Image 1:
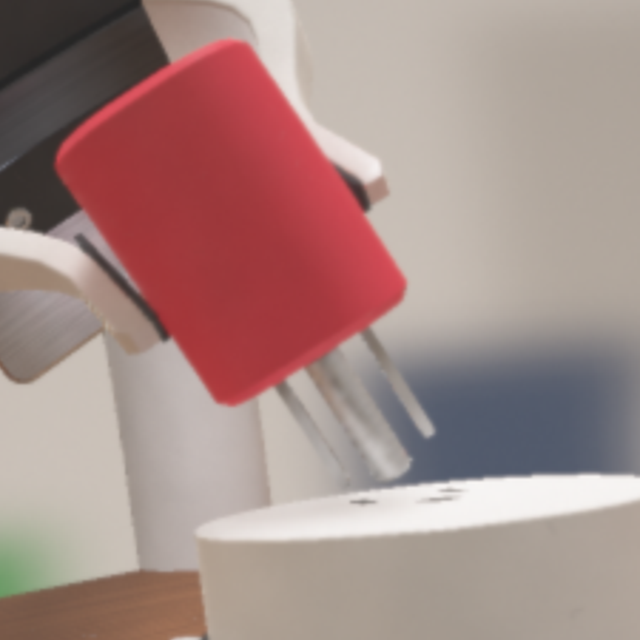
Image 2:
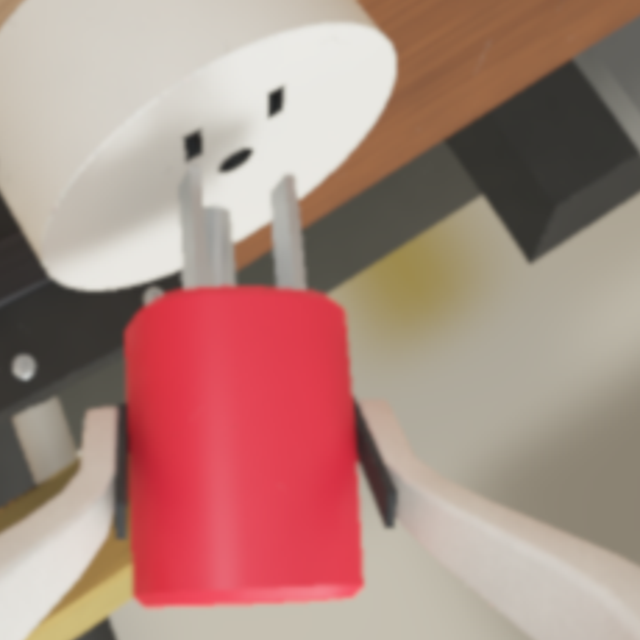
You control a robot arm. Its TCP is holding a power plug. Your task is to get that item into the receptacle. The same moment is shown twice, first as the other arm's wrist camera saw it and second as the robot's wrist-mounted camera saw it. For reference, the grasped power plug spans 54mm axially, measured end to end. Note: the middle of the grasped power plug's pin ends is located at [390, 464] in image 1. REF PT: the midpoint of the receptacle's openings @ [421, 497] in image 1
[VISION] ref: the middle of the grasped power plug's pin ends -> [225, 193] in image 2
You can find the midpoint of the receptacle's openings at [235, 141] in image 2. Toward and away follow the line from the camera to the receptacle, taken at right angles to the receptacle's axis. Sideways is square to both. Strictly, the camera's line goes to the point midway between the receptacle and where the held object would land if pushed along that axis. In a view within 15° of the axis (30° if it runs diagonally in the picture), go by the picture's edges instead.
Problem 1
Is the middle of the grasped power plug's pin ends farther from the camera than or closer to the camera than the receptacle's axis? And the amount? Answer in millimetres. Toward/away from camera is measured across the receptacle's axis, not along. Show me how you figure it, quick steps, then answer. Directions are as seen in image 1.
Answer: Image 1: tip at [390, 464], receptacle at [421, 497]
Image 2: tip at [225, 193], receptacle at [235, 141]
Let g be the gap along the axis, d the offset away from image 1's camera, and s the offset to the right in image 1
s ≈ -3.5 mm
In image 1 it looks 4.5 mm out along the axis: 1.0 g + 0.08 d = 4.5
In image 2 it looks -5.2 mm across the axis (right is positive): 0.57 d + 0.82 s = -5.2
Solving: g = 4.8 mm, d = -4.1 mm
=> Closer, 4.1 mm

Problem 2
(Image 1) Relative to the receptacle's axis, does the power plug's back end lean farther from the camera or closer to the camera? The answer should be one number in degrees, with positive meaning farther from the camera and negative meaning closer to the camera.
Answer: -11

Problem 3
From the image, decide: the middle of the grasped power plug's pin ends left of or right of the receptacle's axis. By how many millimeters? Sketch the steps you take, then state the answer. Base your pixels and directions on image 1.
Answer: Tip at [390, 464], receptacle at [421, 497]
Gap along the axis ≈ 4.9 mm
Pushed straight in, it lands at [394, 502]
Its miss has a component of 27.0 px left
Scale that way ≈ 7.79 px/mm
Offset = 27.0 / 7.79 = 3.5 mm
=> Left, 3.5 mm

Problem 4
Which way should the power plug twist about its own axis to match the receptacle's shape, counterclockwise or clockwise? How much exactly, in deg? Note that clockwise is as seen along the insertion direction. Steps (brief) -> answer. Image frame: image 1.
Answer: Across its tip, its midline runs from [342, 494] to [438, 435]
Matched to the receptacle, that would run from [345, 496] to [434, 433]
So it's rolled about 17° clockwise
=> Counterclockwise, 17°

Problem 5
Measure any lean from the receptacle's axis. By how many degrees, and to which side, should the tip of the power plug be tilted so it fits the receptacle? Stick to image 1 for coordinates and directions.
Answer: 25° to the left
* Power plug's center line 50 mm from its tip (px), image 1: [168, 129]
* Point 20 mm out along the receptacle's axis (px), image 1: [404, 344]
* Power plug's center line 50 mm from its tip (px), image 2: [245, 568]
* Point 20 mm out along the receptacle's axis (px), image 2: [315, 259]
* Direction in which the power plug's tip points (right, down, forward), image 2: [-0.02, -0.98, 0.20]
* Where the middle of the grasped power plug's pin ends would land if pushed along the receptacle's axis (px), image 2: [206, 165]
